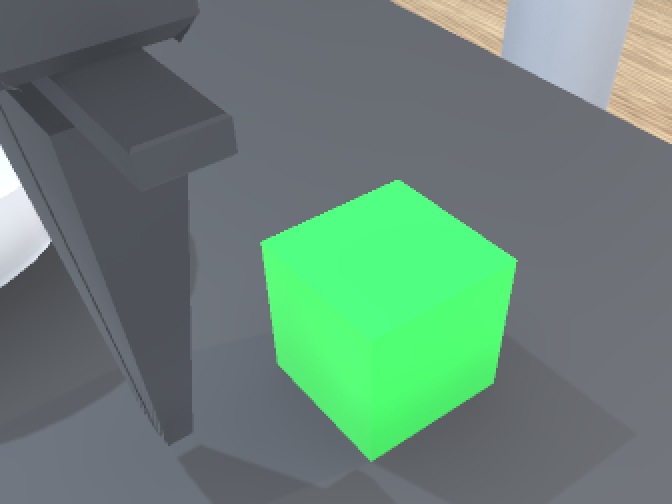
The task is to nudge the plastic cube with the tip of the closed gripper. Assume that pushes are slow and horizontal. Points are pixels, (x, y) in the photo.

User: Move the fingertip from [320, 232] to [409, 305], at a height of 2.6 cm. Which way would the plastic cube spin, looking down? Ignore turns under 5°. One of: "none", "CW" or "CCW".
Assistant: CW
